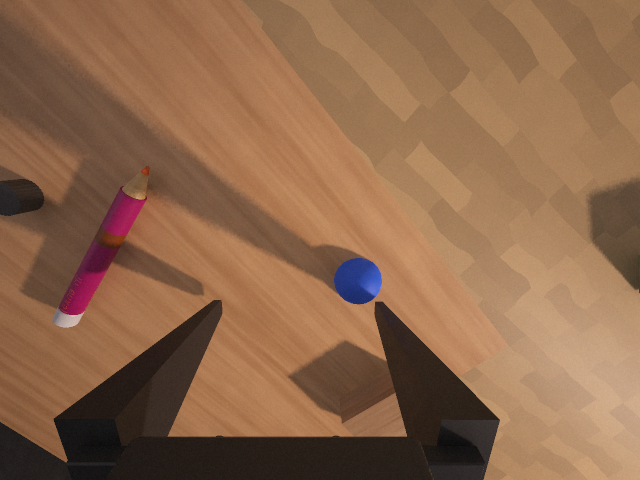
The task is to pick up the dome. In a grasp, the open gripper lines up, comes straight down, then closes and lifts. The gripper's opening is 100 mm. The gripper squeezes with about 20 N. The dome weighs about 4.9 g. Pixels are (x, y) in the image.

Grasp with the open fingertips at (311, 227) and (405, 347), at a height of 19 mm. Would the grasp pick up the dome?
No
